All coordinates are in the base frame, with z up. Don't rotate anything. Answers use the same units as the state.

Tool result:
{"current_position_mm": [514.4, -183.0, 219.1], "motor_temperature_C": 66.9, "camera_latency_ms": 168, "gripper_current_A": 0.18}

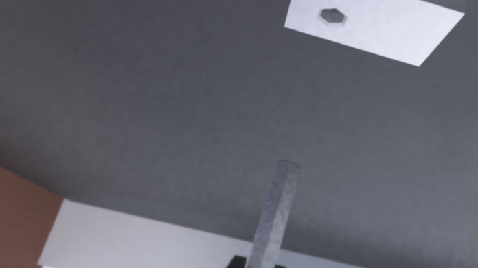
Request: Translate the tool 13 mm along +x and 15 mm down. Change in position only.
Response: [13.0, 0.0, -15.0]
